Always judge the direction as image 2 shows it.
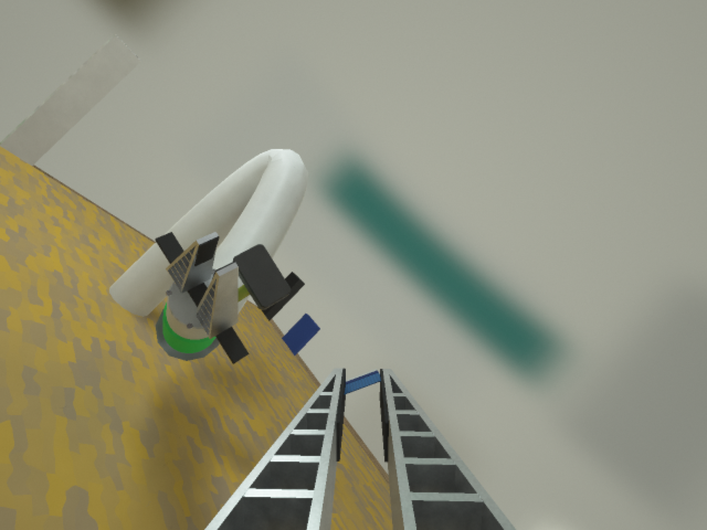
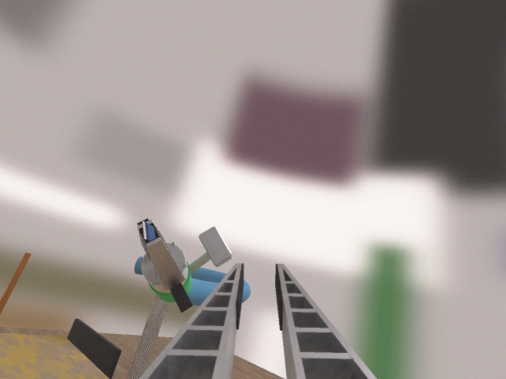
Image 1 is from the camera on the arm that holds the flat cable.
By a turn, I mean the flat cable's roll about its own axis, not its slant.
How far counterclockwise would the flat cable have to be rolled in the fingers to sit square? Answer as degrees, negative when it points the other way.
20
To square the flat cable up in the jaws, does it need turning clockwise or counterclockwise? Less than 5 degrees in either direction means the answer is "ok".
counterclockwise
